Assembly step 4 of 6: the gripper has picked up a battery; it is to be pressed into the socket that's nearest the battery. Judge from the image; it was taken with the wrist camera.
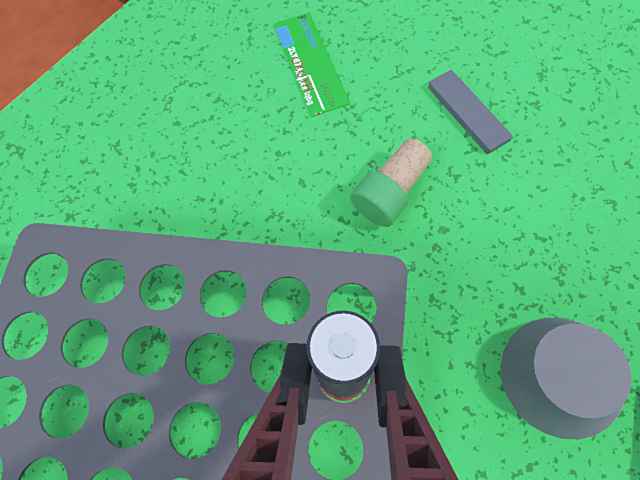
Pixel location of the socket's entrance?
[343, 374]
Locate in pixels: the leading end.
[342, 374]
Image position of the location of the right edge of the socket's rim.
[370, 374]
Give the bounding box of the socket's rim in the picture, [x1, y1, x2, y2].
[317, 348, 370, 402]
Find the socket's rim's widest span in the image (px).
54 px
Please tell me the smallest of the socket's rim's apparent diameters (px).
52 px
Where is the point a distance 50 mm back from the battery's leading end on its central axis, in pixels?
[343, 356]
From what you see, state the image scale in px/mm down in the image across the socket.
2.5
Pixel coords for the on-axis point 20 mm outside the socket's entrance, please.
[341, 368]
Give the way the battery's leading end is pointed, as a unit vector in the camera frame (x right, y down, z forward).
[0.04, 0.37, 0.93]
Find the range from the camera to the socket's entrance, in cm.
21.5 cm
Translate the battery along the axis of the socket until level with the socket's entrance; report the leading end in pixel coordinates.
[342, 374]
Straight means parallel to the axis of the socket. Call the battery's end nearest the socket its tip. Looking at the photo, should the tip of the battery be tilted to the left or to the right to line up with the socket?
To the right.
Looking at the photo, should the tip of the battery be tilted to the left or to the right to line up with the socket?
To the right.
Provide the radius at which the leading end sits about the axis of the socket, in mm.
0.4 mm
